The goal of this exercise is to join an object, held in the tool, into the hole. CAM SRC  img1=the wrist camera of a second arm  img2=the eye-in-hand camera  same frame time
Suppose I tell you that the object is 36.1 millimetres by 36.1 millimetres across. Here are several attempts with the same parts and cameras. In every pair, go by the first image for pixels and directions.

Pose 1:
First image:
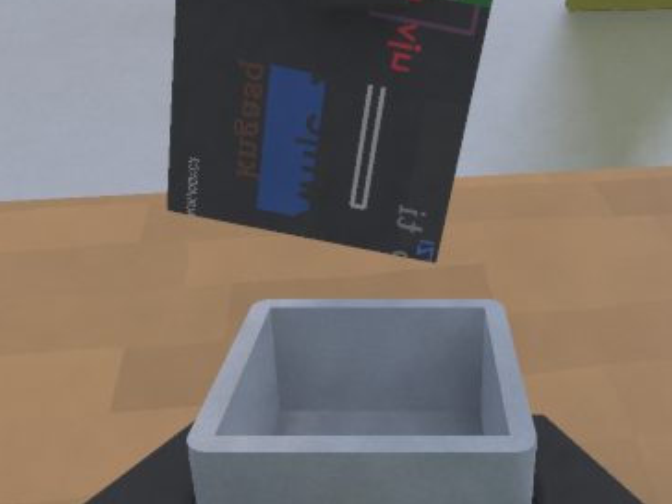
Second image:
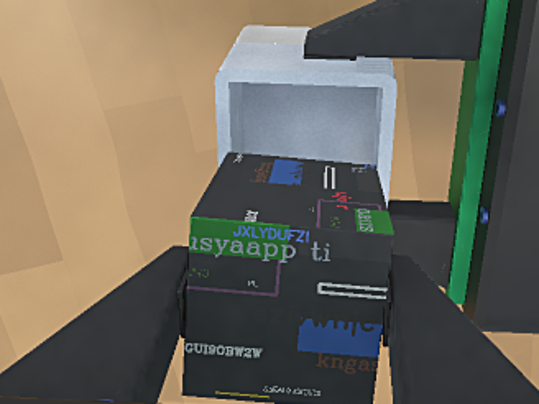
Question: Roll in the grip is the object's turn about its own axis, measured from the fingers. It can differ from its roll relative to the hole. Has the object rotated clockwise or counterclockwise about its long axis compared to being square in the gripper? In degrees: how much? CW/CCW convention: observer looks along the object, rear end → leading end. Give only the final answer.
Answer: clockwise, 3°
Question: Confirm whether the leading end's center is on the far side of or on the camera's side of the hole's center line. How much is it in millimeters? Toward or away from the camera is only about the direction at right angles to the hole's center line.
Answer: far side, 0.9 mm
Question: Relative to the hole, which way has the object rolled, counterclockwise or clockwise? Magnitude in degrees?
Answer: clockwise, 3°
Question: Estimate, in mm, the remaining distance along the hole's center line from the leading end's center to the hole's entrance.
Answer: 29.2 mm

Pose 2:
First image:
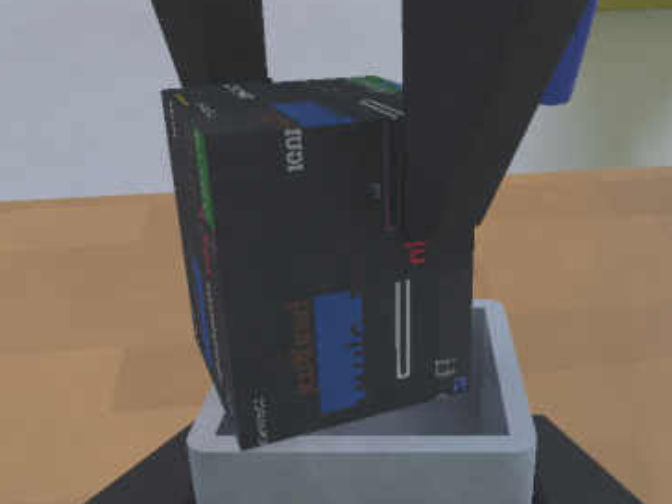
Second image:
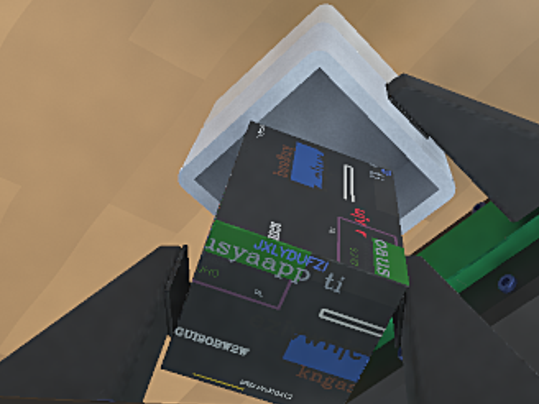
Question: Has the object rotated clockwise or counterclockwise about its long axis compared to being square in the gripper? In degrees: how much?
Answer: clockwise, 19°
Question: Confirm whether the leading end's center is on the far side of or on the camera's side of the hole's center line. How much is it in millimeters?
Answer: camera's side, 0.4 mm
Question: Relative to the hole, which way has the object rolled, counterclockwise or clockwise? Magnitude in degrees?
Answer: counterclockwise, 26°
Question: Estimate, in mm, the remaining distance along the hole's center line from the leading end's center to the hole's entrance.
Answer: 0.1 mm

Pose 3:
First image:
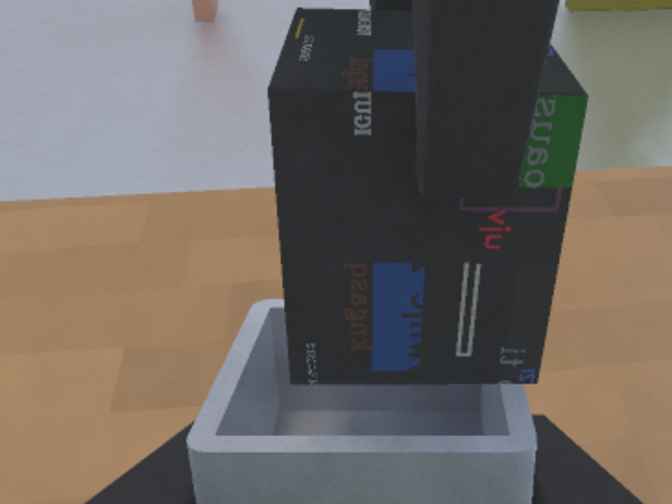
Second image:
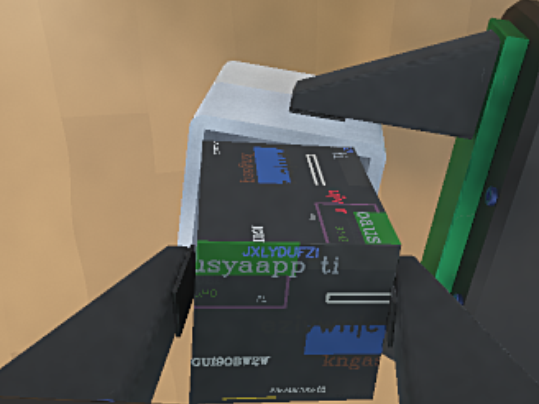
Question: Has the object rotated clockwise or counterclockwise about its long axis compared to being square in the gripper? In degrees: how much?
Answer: clockwise, 5°
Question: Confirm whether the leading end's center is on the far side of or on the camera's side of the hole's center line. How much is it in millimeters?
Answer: far side, 0.5 mm
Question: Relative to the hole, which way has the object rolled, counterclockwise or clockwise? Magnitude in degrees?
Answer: counterclockwise, 3°
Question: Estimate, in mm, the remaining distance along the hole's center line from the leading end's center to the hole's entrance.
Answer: 8.9 mm

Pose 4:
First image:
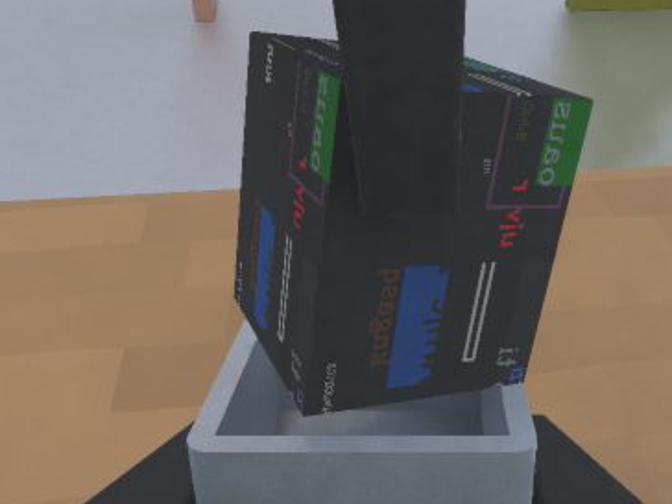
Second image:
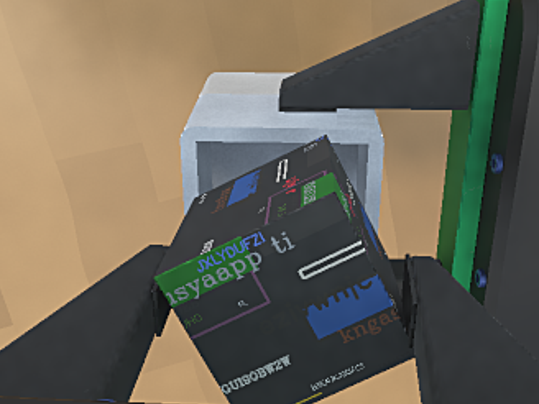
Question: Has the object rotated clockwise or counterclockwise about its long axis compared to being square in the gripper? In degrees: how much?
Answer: counterclockwise, 28°
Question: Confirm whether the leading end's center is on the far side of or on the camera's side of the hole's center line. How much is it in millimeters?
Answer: camera's side, 2.9 mm
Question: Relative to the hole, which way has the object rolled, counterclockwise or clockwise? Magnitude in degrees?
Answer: counterclockwise, 27°
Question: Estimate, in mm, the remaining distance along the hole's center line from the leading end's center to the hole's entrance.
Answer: 5.8 mm

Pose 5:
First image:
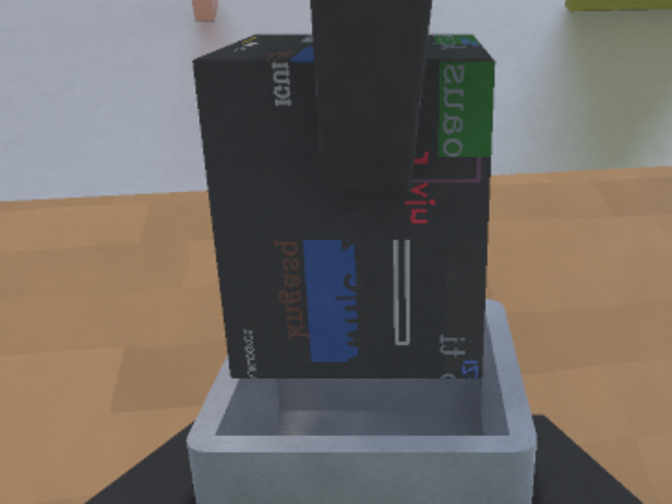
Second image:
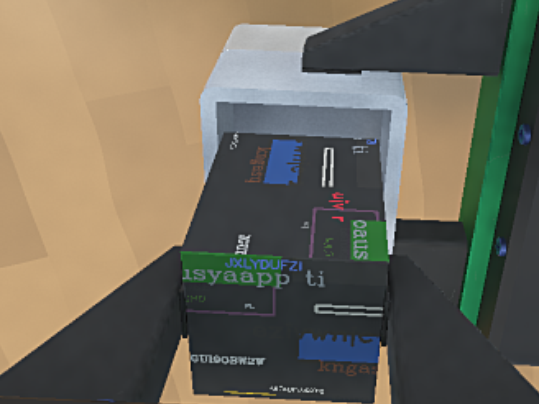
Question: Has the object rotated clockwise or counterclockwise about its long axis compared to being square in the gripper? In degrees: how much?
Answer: clockwise, 1°
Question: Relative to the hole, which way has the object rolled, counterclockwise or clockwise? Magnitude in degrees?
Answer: 0°
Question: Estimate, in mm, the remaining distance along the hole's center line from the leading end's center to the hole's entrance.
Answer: 7.5 mm

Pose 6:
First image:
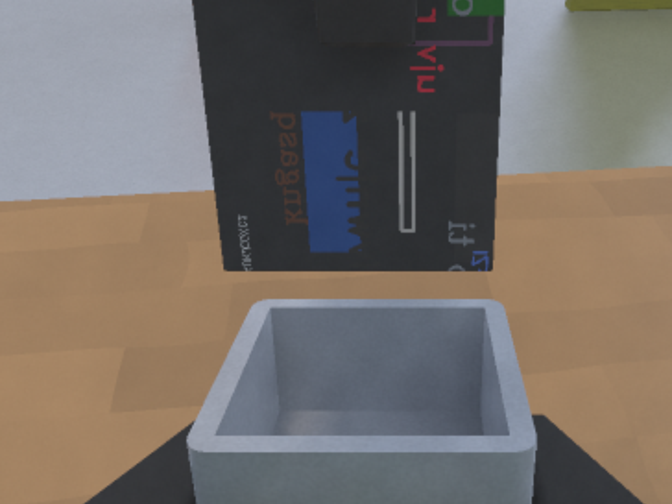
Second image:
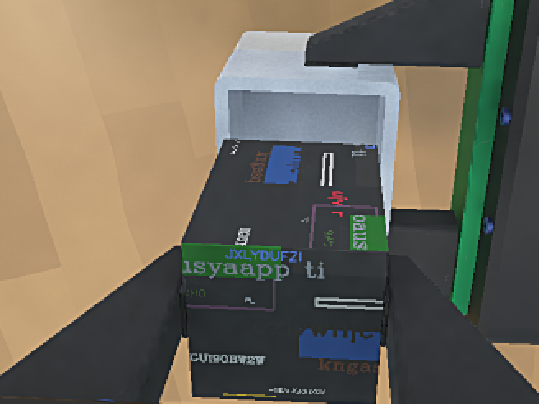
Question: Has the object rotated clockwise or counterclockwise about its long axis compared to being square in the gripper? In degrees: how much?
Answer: 0°
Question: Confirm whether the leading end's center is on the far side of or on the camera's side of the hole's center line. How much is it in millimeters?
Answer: 0.0 mm
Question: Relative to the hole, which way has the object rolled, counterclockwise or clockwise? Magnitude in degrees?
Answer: 0°
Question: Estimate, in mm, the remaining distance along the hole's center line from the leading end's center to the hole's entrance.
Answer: 24.3 mm
